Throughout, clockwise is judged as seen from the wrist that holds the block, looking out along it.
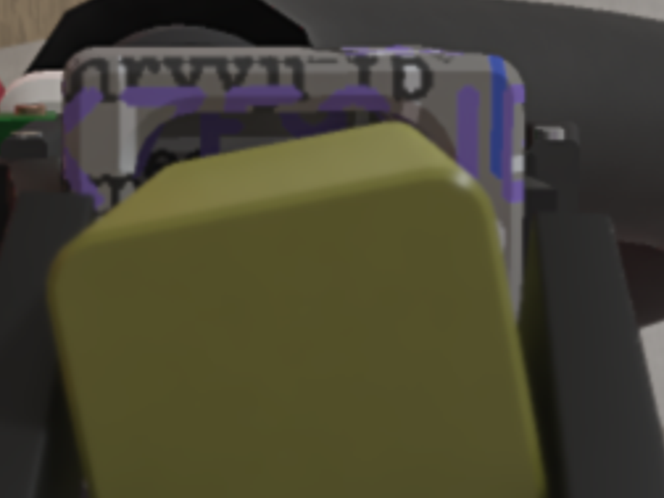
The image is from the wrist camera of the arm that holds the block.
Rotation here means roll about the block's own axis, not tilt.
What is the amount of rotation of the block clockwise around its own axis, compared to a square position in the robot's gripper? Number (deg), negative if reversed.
-13

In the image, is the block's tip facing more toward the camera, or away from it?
Away

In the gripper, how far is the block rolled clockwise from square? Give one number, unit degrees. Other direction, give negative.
-13
